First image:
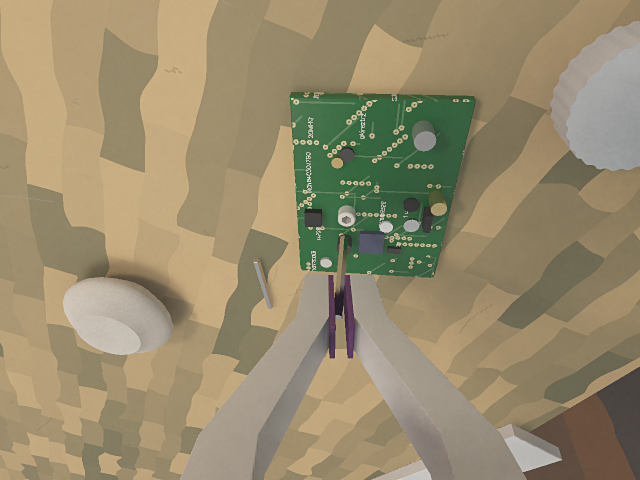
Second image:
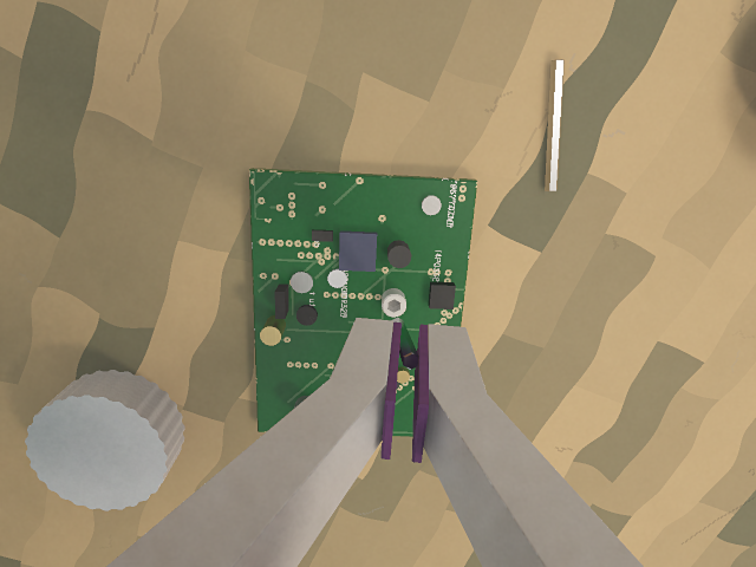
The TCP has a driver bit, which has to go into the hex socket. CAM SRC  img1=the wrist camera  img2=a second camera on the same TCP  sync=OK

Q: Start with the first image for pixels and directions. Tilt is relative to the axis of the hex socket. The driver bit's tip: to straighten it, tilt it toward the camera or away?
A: Away, by 11°.
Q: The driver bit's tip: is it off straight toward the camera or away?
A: Toward, by 11°.
